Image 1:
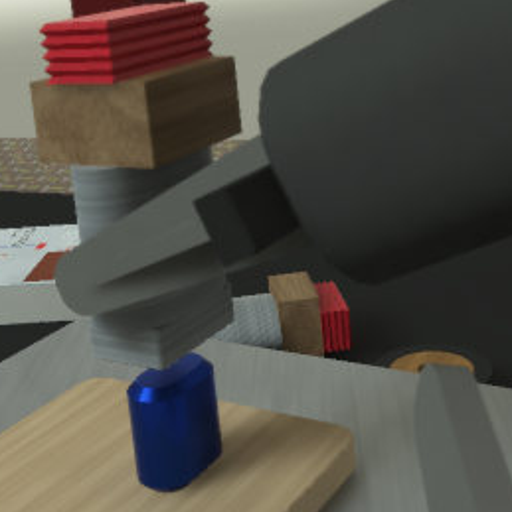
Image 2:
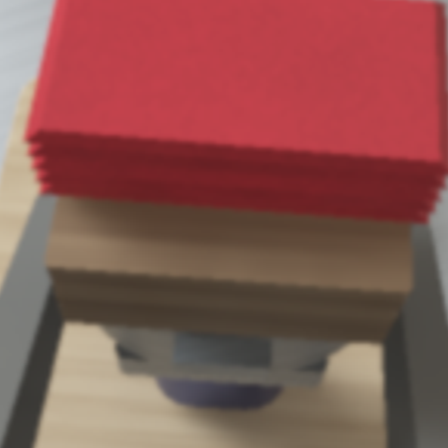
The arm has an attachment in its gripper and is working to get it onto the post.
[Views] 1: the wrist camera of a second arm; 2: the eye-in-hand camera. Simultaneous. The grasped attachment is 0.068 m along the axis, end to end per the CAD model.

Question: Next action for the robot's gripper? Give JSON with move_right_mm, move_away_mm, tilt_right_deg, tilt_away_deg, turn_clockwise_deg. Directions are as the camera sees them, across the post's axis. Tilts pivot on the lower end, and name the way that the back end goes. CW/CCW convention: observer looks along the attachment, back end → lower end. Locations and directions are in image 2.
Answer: {"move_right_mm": 0.0, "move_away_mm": 0.0, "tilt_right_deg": 0, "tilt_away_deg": 0, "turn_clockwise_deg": 0}
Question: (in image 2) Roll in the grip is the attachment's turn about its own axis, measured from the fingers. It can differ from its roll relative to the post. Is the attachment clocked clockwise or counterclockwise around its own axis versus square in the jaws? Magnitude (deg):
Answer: 0 deg
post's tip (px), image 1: [169, 369]
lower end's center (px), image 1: [166, 338]
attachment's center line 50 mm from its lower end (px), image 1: [137, 100]
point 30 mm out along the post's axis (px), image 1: [153, 230]
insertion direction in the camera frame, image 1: [0.10, 0.98, 0.15]
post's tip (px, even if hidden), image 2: [225, 325]
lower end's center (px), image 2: [226, 311]
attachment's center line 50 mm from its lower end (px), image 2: [241, 153]
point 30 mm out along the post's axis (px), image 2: [232, 251]
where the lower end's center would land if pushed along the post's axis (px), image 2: [225, 325]
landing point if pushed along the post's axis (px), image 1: [169, 369]
